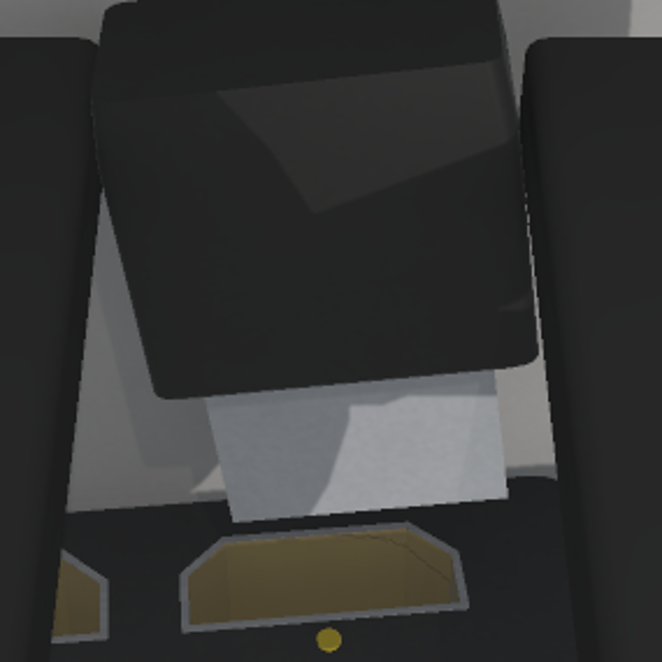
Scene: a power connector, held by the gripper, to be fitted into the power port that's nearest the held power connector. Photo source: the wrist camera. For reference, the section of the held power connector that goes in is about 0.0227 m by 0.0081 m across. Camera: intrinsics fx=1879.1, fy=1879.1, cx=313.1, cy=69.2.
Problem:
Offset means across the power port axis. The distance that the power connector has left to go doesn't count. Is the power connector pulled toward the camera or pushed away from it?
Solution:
pushed

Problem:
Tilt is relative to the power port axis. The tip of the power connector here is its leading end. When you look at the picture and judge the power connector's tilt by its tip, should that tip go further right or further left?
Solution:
The tip should go further left.

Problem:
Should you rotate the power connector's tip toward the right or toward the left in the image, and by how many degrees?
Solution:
Toward the left, 6.9°

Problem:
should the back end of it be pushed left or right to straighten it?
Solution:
right

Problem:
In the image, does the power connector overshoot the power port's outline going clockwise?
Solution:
Yes.

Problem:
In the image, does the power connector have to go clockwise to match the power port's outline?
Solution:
No.

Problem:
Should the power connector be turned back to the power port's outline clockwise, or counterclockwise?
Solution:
counterclockwise

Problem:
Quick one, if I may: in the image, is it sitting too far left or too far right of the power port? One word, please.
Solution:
right

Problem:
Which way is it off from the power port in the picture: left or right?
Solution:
Right

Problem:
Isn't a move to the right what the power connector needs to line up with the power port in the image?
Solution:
No
